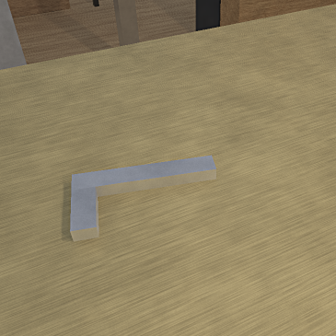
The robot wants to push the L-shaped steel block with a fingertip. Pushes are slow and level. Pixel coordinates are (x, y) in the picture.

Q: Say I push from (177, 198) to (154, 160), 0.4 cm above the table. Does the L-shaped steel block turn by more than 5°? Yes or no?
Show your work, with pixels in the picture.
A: In the picture, it goes mostly up.
The center of mass is at (130, 185).
The push's line passes right of the center of mass.
Pushing up, right of the center of mass, turns it counterclockwise.
Answer: Yes
